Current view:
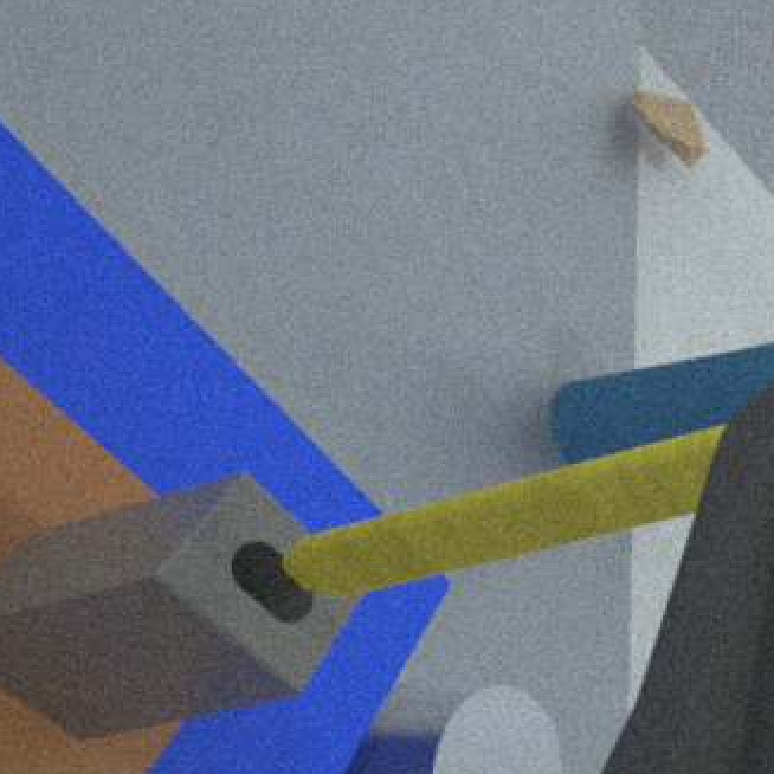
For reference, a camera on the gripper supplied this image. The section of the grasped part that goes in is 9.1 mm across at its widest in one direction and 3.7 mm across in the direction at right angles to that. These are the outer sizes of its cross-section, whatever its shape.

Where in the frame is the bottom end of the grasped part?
(301, 573)

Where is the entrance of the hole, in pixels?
(274, 582)

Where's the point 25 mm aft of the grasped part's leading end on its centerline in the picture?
(468, 530)

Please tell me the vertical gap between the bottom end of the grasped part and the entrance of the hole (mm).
6.9 mm

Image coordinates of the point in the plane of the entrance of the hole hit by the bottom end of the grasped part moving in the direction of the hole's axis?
(257, 584)

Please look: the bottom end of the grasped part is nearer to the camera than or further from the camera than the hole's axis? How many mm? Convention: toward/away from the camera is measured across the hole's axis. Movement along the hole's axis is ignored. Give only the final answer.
nearer, 2.2 mm

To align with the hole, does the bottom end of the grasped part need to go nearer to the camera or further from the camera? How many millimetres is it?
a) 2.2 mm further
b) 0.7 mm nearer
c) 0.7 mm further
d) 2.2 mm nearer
a

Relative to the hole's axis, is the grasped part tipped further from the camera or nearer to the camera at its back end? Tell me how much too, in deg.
nearer, 1°

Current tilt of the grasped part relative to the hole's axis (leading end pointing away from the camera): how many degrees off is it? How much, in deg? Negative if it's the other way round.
1

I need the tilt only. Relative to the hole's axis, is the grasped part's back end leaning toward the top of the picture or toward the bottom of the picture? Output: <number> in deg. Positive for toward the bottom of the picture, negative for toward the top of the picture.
0

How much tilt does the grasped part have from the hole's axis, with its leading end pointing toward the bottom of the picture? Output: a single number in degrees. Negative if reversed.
0
